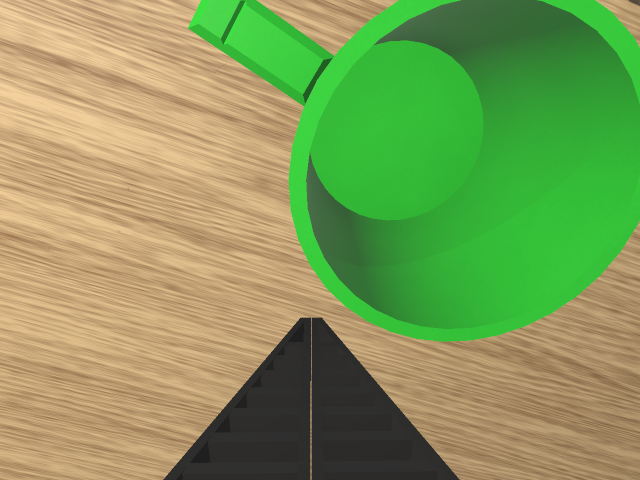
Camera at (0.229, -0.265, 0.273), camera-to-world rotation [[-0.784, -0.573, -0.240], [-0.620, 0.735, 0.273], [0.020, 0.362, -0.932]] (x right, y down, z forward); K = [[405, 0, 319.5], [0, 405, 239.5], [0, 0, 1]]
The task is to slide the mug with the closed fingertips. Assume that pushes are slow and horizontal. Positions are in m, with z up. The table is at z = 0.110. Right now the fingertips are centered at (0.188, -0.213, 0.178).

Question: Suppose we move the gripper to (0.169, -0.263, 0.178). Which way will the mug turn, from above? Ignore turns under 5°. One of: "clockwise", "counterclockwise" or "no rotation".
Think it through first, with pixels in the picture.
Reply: The push goes from (311, 338) to (491, 246).
In the picture, it goes mostly right.
The center of mass is at (400, 139). Projected to the push's height, it's at (428, 157).
The push's line passes below the center of mass.
Pushing right, below the center of mass, turns it counterclockwise.
Answer: counterclockwise
